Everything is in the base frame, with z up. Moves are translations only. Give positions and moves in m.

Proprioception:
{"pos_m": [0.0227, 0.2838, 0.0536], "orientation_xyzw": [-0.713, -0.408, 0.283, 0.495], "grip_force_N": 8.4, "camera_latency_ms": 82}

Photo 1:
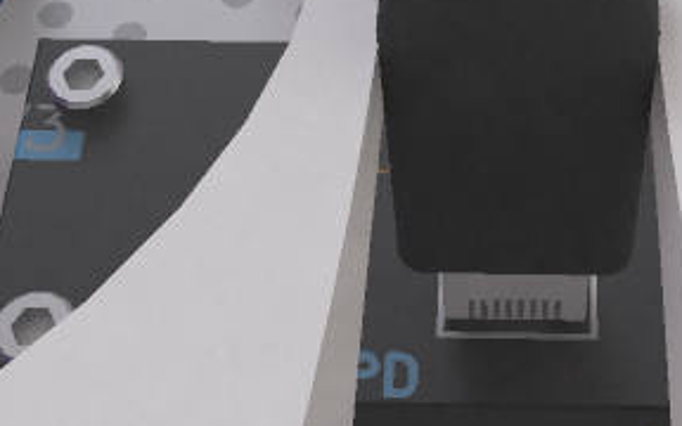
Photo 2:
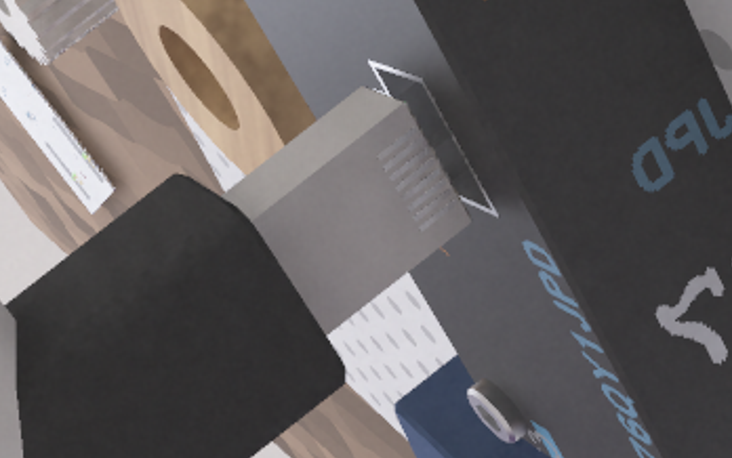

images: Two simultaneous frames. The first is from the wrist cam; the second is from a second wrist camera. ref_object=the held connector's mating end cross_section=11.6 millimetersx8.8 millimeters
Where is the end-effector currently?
[0.0227, 0.2838, 0.0536]
